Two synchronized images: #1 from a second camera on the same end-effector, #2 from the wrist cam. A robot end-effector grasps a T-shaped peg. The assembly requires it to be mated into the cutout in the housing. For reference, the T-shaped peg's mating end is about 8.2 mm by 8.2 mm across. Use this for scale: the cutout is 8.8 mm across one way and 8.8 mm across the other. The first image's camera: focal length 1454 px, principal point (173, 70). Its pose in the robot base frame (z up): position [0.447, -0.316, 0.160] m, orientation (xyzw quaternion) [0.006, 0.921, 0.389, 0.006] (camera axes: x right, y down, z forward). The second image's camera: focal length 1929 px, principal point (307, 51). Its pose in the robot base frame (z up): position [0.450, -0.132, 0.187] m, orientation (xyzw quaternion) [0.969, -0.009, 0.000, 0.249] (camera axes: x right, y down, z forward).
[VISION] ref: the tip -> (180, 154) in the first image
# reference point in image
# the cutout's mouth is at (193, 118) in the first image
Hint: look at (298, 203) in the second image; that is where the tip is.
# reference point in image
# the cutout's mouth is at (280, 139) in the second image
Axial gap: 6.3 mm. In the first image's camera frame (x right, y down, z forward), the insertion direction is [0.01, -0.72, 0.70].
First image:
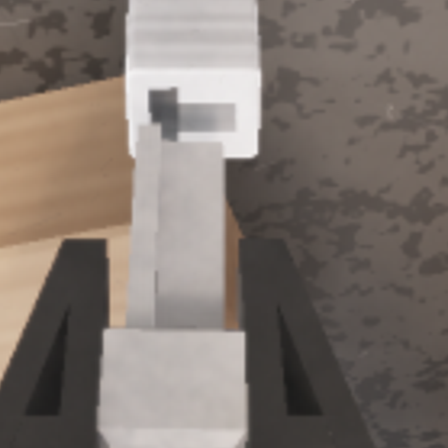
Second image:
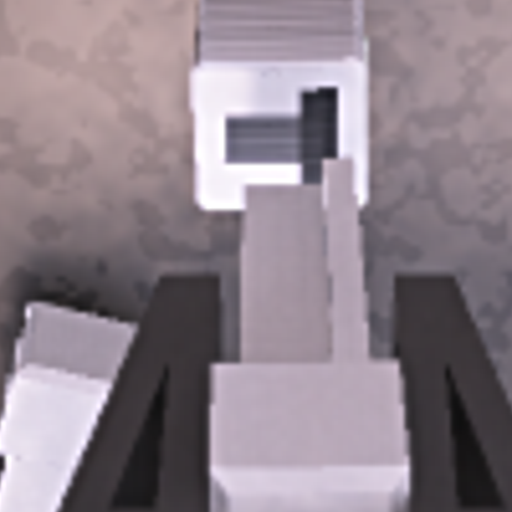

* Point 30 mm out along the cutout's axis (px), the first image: (195, 377)
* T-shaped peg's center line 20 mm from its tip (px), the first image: (175, 324)
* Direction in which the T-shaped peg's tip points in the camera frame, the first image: [0.02, -0.69, 0.72]
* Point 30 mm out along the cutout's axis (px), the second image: (277, 389)
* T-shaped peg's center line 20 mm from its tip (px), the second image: (304, 382)
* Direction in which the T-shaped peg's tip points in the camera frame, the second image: [-0.02, -0.51, 0.86]
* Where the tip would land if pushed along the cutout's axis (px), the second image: (298, 158)
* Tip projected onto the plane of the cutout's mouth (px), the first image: (180, 106)
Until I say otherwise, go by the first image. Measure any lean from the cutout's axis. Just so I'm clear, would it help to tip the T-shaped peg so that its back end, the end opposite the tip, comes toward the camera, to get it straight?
No
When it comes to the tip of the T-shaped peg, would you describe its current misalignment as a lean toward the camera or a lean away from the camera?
Away
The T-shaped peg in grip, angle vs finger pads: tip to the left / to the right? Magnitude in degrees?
1° right
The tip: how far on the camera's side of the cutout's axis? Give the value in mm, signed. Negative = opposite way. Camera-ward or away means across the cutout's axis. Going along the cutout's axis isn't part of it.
1.8
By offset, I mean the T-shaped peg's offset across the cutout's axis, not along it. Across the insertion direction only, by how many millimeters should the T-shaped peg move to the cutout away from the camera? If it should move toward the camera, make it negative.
+1.8 mm
